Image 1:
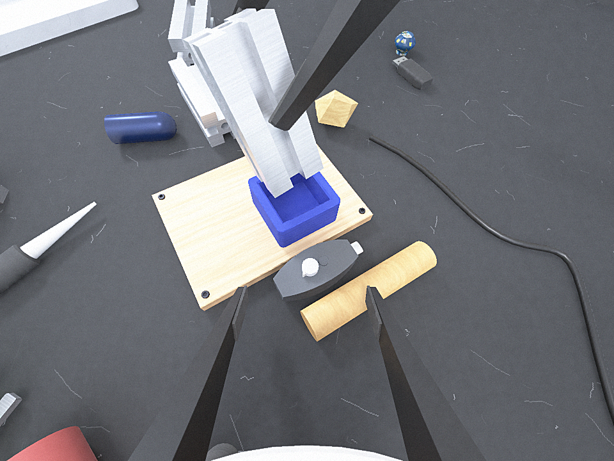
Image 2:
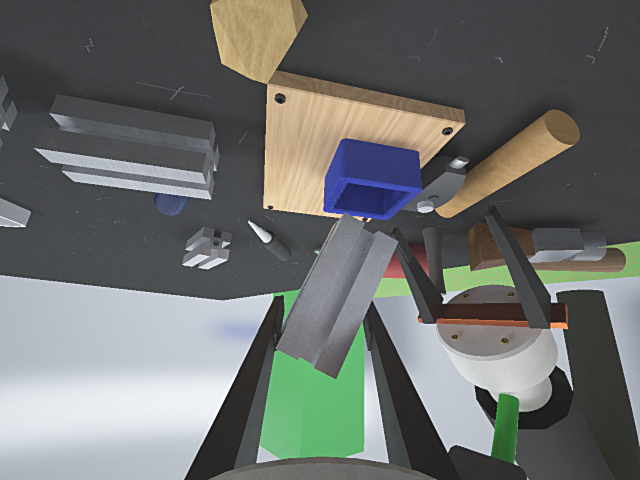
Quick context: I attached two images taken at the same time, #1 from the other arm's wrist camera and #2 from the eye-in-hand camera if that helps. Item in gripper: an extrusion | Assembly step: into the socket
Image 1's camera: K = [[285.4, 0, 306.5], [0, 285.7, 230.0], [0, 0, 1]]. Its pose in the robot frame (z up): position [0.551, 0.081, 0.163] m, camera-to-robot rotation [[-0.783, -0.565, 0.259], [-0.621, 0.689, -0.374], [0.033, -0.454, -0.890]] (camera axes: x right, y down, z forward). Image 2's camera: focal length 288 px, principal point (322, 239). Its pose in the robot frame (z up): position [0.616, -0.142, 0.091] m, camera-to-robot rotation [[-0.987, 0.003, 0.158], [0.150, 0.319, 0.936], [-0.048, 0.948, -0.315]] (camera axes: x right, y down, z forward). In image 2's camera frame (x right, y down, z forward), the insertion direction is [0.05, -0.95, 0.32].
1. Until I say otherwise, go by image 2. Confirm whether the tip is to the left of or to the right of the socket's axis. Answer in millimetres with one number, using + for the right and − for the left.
-2.7
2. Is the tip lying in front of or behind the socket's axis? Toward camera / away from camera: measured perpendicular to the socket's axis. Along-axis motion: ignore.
Behind
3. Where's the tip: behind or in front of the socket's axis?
Behind
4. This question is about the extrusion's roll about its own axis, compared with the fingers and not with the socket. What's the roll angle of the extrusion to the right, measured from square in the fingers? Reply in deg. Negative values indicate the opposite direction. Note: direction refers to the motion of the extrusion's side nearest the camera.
10.4
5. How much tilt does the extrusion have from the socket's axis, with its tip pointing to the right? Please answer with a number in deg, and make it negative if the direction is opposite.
24.3
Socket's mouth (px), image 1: (293, 190)
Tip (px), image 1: (287, 171)
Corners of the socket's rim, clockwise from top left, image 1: (258, 182), (302, 162), (330, 198), (283, 221)
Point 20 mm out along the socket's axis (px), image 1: (293, 168)
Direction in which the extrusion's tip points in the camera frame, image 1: [0.29, 0.65, 0.70]
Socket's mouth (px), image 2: (368, 202)
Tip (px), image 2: (362, 232)
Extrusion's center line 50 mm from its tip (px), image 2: (321, 318)
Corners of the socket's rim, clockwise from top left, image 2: (348, 183), (408, 192), (383, 216), (332, 209)
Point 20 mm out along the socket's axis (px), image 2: (368, 236)
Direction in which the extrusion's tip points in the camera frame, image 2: [0.45, -0.86, 0.22]
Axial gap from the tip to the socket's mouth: 17.4 mm
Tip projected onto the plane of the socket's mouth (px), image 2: (363, 203)
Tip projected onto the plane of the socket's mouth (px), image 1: (288, 189)
